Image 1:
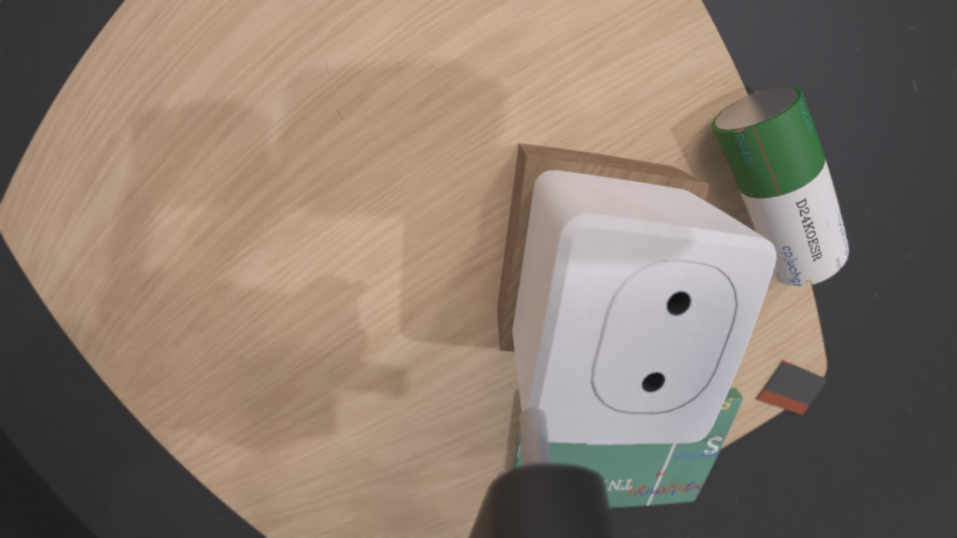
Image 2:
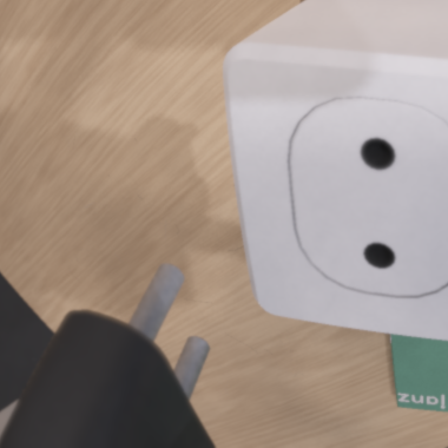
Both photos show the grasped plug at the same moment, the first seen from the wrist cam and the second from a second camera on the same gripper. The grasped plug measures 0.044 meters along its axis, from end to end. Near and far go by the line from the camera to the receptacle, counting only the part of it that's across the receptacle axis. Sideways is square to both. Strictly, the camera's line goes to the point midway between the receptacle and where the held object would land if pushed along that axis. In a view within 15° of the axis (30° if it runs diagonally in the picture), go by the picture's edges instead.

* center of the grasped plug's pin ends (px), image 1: (519, 446)
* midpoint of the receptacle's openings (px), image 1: (666, 344)
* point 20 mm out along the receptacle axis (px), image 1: (703, 404)
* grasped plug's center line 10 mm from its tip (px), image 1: (521, 493)
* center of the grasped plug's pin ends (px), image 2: (186, 308)
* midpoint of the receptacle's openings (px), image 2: (378, 207)
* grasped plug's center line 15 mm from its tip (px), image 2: (152, 384)
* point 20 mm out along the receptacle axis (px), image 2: (346, 288)
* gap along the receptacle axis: 15.3 mm
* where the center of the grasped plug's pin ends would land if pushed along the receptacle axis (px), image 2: (223, 254)
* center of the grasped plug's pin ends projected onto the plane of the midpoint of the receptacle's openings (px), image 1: (514, 395)

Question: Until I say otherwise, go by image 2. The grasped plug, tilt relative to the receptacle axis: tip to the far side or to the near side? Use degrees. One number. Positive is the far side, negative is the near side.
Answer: -9

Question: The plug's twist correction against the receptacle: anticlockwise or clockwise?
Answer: The twist correction is anticlockwise.

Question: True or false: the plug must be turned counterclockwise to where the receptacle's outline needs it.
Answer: True

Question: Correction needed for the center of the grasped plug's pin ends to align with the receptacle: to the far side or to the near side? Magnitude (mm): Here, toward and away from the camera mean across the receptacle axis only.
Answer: 27.3 mm to the near side

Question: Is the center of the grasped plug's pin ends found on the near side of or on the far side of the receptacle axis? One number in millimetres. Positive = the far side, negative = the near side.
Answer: 27.3

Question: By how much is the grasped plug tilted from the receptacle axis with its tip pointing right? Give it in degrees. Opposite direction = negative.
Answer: -6

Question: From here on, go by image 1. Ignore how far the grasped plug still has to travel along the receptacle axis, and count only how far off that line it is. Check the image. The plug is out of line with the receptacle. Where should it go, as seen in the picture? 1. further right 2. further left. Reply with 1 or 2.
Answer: 1

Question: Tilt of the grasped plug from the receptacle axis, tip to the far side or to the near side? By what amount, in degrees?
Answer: 10° to the near side

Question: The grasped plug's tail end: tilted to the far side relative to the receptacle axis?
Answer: yes
